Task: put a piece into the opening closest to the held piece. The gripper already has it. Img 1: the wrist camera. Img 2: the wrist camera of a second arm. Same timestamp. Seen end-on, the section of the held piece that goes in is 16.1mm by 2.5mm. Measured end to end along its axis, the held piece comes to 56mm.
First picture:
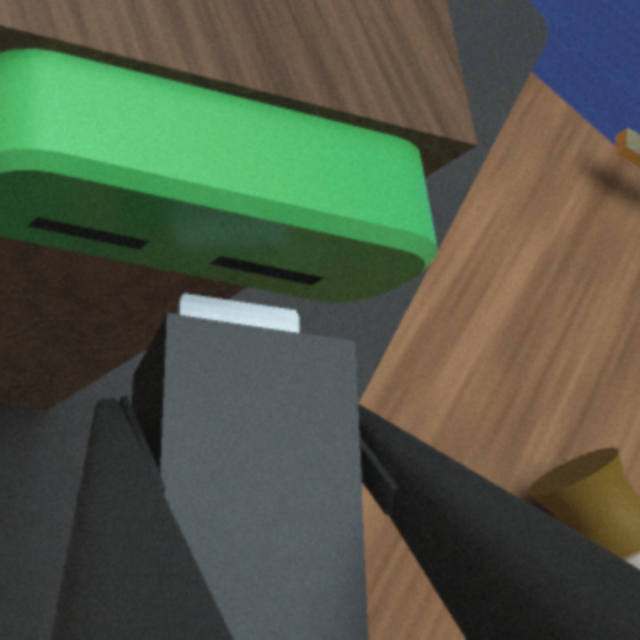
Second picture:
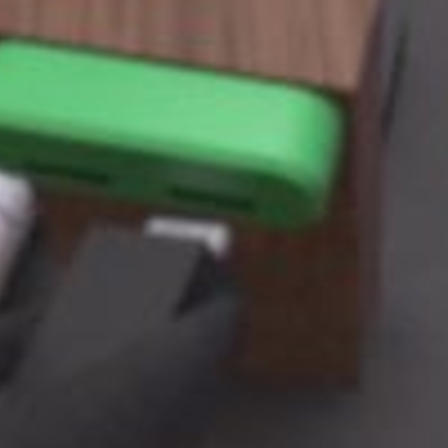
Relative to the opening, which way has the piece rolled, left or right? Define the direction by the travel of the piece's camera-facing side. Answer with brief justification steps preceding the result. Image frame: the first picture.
Across its leading end, its midline runs from (181, 297) to (292, 313)
Matched to the opening, that would run from (188, 290) to (284, 319)
So it's rolled about 18° left
So: left

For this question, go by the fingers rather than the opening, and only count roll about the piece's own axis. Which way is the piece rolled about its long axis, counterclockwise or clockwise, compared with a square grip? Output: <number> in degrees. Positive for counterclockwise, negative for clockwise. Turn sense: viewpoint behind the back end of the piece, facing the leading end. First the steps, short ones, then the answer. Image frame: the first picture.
Across its leading end, its midline runs from (181, 297) to (292, 313)
Square in the fingers, that would run from (181, 297) to (292, 313)
So it's rolled about 0°
So: 0

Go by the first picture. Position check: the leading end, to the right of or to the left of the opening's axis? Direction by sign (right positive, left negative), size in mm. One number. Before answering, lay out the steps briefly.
Leading end at (236, 305), opening at (267, 270)
Gap along the axis ≈ 4.3 mm
Pushed straight in, it lands at (234, 276)
Its miss has a component of 33.2 px left
Scale that way ≈ 7.5 px/mm
Offset = 33.2 / 7.5 = 4.4 mm
So: -4.4

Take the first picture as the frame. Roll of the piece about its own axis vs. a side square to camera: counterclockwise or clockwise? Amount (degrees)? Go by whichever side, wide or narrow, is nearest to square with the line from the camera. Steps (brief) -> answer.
Across its leading end, its midline runs from (181, 297) to (292, 313)
Square to the camera, that would run from (180, 303) to (295, 307)
So it's rolled about 15° clockwise
So: clockwise, 15 degrees

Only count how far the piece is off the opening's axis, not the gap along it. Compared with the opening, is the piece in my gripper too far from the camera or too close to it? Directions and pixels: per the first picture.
It's too far from the camera.

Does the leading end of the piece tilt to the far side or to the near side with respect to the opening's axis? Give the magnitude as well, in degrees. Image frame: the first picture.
far side, 3 degrees

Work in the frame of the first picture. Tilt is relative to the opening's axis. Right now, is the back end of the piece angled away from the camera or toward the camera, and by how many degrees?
Toward the camera, 3 degrees

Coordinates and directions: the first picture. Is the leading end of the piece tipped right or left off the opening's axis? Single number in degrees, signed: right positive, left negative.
+5

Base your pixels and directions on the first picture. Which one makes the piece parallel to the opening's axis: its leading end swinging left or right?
left
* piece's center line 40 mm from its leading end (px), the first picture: (234, 602)
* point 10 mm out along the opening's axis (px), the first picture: (274, 338)
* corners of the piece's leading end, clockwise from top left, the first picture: (183, 293), (295, 310), (289, 317), (179, 300)
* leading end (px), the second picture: (191, 226)
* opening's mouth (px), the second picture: (210, 198)
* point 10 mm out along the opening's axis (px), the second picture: (194, 247)
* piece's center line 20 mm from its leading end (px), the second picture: (146, 326)
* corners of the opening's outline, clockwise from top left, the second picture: (165, 186), (254, 202), (255, 210), (167, 195)
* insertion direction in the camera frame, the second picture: [0.20, -0.76, 0.62]
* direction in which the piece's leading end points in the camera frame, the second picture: [0.30, -0.74, 0.60]
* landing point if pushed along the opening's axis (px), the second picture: (197, 206)

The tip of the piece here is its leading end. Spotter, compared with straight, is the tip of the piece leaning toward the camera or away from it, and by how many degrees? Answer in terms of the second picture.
Toward the camera, 2°
